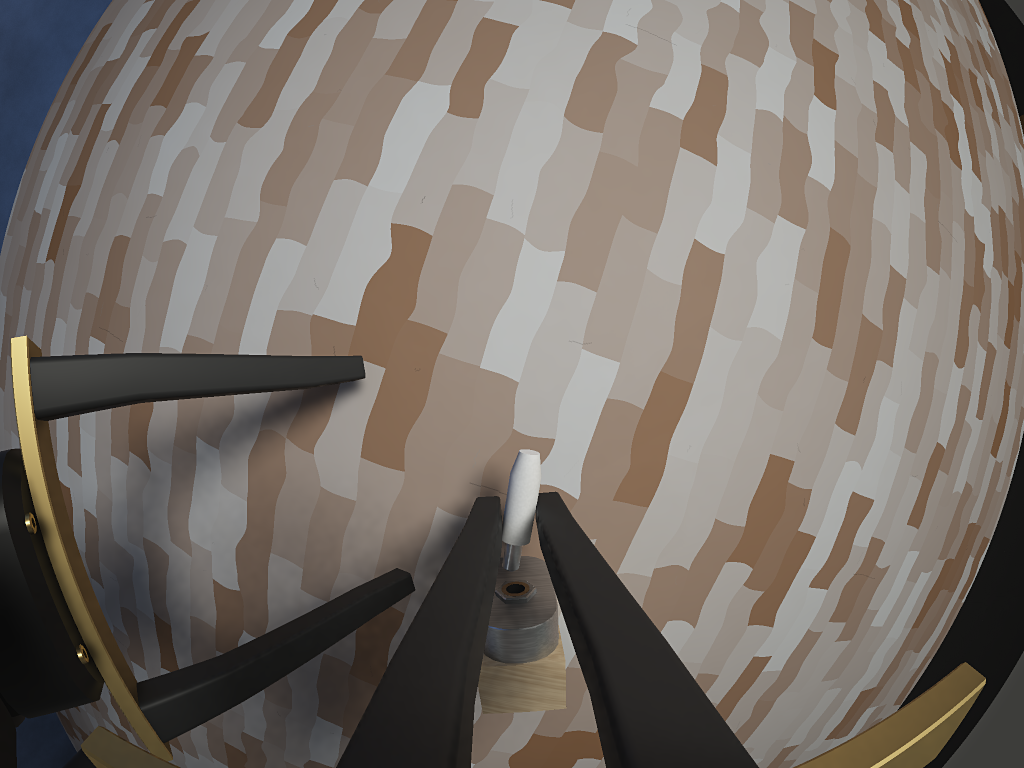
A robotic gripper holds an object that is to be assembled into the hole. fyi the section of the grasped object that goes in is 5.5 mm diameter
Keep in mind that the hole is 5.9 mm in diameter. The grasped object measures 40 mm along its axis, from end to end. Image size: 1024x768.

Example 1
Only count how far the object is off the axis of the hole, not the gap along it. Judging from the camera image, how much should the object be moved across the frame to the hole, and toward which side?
1 mm toward the right
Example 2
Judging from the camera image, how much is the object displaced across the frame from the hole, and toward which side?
1 mm toward the left
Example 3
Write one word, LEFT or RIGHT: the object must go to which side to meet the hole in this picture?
RIGHT
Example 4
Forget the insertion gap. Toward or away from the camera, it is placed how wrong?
Too far away from the camera
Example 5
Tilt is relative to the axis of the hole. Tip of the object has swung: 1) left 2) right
1
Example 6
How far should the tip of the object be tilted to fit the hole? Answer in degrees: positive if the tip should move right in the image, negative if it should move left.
+12.4°
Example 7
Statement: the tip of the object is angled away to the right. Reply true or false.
false
